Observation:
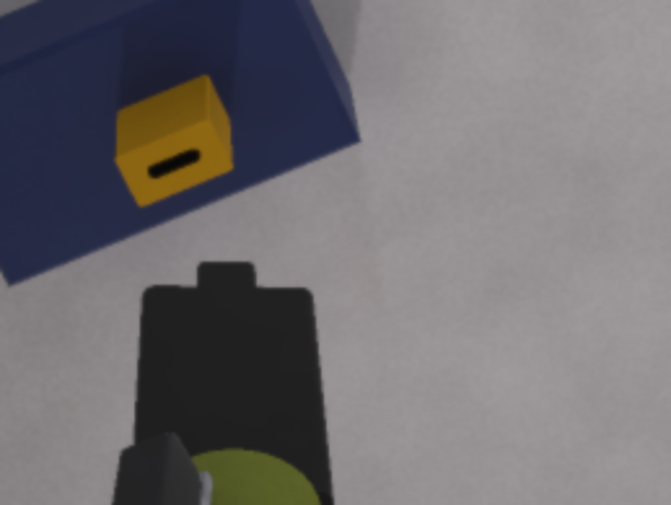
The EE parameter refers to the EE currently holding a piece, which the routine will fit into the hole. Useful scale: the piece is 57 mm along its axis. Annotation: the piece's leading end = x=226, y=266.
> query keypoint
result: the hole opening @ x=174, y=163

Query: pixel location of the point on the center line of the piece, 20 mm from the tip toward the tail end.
x=228, y=388
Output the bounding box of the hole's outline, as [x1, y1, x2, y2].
[147, 148, 201, 178]
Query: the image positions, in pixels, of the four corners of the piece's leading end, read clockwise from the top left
x=198, y=261, x=255, y=262, x=254, y=271, x=197, y=270
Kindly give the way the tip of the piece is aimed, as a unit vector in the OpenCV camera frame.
[-0.08, -0.27, 0.96]
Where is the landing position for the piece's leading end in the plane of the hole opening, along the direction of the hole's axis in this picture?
x=218, y=120
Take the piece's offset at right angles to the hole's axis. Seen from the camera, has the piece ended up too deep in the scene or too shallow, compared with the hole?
Too shallow
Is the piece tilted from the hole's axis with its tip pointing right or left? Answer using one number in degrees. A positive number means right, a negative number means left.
+1.1
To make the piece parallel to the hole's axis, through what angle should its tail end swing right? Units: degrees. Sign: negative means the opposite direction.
+1.1
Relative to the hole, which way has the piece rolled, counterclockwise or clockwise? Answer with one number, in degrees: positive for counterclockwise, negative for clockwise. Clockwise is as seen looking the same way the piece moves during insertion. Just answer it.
-26.0
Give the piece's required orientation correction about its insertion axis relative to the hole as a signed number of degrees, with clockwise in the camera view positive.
-26.0°
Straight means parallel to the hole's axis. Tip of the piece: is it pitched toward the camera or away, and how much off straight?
Away, 2.7°
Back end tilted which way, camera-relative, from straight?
Toward the camera.
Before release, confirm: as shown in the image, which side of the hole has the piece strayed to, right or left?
Right
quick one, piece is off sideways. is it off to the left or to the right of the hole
to the right
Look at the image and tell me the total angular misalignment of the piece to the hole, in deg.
2.9
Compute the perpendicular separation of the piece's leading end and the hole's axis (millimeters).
7
